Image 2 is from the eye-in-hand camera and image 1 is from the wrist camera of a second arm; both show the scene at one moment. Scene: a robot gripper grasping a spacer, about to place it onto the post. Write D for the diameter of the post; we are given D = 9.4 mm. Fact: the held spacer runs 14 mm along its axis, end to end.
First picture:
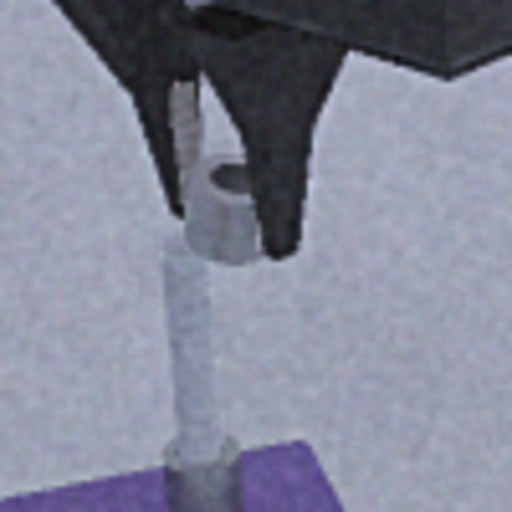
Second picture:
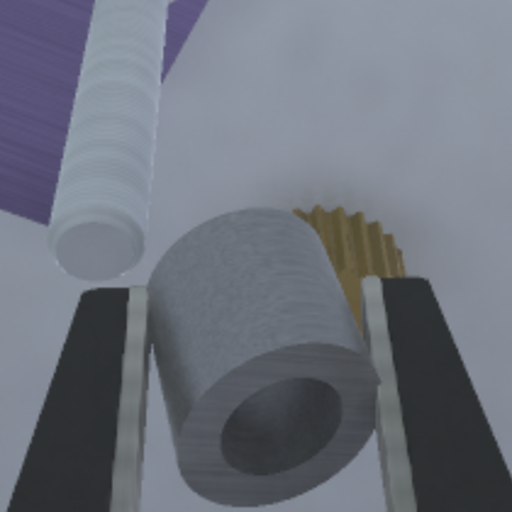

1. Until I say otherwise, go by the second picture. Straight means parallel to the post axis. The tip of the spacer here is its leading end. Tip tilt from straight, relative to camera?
2° away from the camera.
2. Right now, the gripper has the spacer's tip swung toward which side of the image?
Left
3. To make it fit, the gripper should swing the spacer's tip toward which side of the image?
Right
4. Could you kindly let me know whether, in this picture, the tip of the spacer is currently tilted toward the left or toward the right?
The tip is tilted toward the left.
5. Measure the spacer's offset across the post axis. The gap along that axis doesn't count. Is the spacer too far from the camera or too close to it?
Too close to the camera, by 2.1 mm.
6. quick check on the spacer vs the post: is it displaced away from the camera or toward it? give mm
toward the camera, 2.1 mm
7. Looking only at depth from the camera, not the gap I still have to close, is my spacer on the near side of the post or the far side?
It's on the near side.
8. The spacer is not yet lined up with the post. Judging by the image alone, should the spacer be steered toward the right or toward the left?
Toward the left
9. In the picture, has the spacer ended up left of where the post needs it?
No
